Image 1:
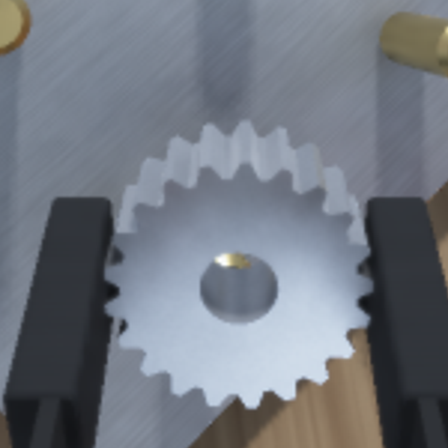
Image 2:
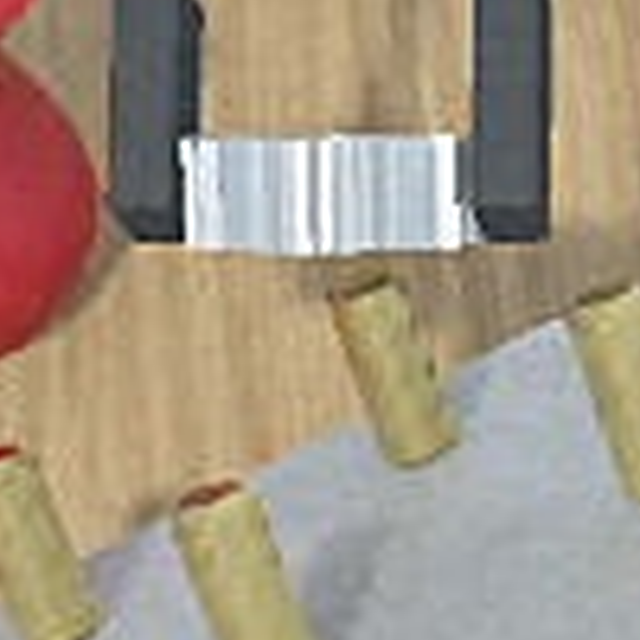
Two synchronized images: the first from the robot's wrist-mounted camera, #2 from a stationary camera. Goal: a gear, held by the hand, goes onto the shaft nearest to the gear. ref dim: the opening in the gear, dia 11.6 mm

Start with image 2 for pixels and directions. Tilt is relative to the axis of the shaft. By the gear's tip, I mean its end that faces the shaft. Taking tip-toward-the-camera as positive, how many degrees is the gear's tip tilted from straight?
9.2 degrees
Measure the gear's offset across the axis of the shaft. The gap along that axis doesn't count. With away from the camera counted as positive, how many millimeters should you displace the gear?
12 mm
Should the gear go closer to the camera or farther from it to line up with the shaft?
Farther
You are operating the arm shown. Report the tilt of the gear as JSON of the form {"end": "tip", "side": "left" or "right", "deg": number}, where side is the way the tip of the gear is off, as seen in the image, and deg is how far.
{"end": "tip", "side": "left", "deg": 18.4}
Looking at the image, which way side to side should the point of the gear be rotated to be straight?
Right
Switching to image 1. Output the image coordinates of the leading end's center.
(239, 235)
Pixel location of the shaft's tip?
(227, 290)
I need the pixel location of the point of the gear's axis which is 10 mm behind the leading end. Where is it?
(239, 271)
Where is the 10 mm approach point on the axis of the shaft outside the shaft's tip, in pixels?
(244, 313)
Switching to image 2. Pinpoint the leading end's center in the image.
(332, 243)
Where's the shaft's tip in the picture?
(359, 276)
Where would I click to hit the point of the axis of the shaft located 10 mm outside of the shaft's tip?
(336, 209)
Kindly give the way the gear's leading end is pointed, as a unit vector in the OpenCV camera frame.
[0.01, 0.98, 0.18]
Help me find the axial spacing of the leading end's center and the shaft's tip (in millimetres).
8
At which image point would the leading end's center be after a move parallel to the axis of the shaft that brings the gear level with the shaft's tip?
(352, 299)
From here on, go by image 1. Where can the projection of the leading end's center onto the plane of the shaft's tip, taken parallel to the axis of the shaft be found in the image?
(225, 220)
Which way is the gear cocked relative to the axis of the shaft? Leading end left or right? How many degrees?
16.0 degrees right
